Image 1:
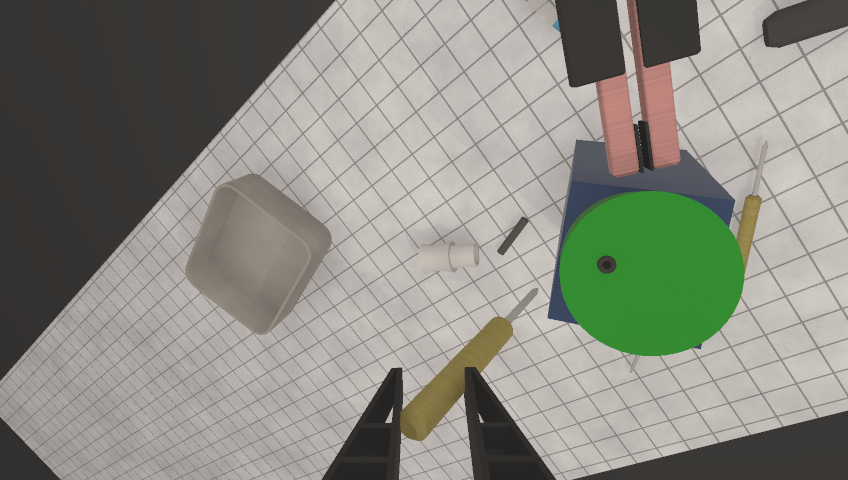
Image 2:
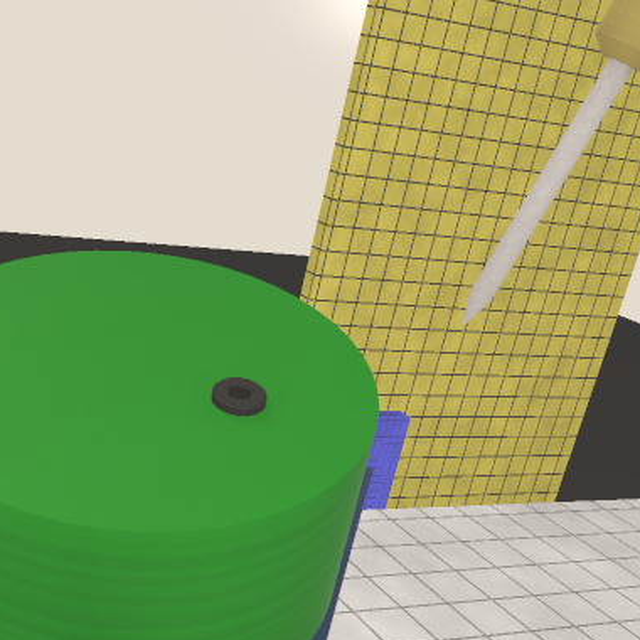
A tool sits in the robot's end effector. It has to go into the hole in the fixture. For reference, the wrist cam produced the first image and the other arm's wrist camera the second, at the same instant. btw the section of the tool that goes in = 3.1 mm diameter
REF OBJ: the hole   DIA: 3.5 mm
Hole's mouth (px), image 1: (606, 265)
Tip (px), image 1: (537, 288)
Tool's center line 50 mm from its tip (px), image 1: (490, 340)
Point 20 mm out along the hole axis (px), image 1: (611, 272)
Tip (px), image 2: (463, 323)
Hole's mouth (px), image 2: (240, 391)
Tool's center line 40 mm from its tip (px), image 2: (628, 51)
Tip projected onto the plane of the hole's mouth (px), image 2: (443, 390)
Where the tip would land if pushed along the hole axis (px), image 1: (539, 283)
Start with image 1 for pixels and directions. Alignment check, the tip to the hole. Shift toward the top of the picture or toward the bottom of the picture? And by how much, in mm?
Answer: Up, 10.0 mm
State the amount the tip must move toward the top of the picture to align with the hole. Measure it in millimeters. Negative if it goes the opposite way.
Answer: 10.0
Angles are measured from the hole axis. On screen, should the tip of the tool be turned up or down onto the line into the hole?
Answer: down
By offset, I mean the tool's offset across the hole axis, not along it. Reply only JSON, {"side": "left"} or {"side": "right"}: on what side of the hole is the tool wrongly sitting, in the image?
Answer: {"side": "left"}
